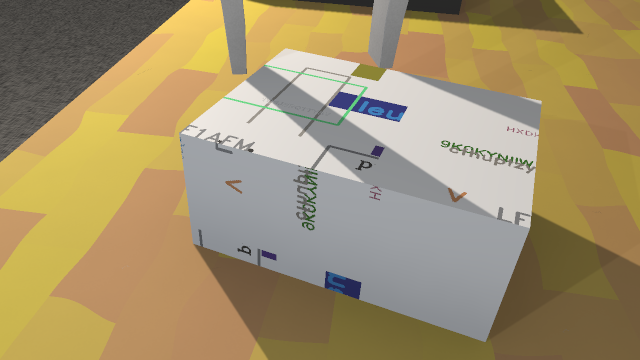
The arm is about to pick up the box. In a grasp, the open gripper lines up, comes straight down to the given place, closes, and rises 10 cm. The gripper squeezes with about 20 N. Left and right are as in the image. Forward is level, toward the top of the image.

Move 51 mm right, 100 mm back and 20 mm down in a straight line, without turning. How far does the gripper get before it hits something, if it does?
About 7 mm
